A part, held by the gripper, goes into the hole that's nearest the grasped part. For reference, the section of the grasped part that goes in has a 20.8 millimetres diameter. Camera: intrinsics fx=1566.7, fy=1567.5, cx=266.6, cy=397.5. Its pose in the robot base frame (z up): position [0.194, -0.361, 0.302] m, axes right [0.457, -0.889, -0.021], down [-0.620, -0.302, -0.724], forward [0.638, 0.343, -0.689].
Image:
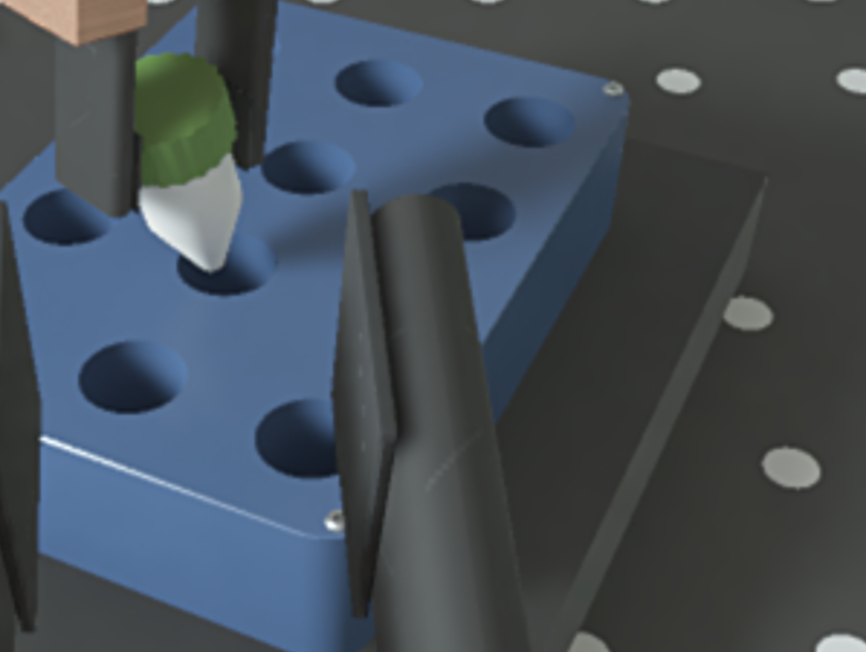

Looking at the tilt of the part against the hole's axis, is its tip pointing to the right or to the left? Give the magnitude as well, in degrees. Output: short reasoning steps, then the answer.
Tip at (212, 261)
30 mm back along its center line: (181, 165)
If it were straight, that would be at (206, 146)
The difference has a component of 25.7 px to the left
At about 4.9 px/mm, that's 25.7 / 4.9 = 5.2 mm
Its rear end leans asin(5.2 / 30) = 10° that way, so its tip points to the right
Answer: right, 10°
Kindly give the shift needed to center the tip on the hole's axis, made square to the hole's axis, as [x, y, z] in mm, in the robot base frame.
[3.8, -1.4, 0.0]
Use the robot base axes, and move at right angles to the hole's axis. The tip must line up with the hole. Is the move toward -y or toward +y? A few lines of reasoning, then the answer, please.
Move to the right ≈ 3.1 mm, along [0.50, -0.86, 0.00]
Move away from the viewer ≈ 2.6 mm, along [0.86, 0.50, 0.00]
y: 3.1 × -0.86 + 2.6 × 0.5 = -1.4 mm
Answer: -y
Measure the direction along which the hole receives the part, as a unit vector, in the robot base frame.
[0.00, 0.00, -1.00]
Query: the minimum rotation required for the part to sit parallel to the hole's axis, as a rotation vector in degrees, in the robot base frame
[4, 14, 0]
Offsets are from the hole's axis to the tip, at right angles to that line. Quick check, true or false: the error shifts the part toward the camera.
True
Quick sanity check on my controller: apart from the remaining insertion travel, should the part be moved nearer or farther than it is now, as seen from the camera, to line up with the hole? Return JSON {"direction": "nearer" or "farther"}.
{"direction": "farther"}
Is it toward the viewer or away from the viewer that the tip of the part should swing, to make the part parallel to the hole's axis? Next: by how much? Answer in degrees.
toward, 10°
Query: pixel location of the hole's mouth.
(226, 263)
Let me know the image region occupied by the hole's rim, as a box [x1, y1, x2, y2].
[176, 233, 277, 296]
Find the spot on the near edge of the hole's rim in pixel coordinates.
(228, 296)
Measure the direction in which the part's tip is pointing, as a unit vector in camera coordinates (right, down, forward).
[0.19, 0.58, 0.80]
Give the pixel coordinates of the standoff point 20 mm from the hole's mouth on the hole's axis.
(223, 190)
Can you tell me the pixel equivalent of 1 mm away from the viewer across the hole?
2.8
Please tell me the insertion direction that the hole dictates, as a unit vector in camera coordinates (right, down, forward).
[0.02, 0.72, 0.69]
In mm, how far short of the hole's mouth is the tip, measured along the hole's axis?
3.0 mm
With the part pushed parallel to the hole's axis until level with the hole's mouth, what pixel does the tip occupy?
(213, 272)
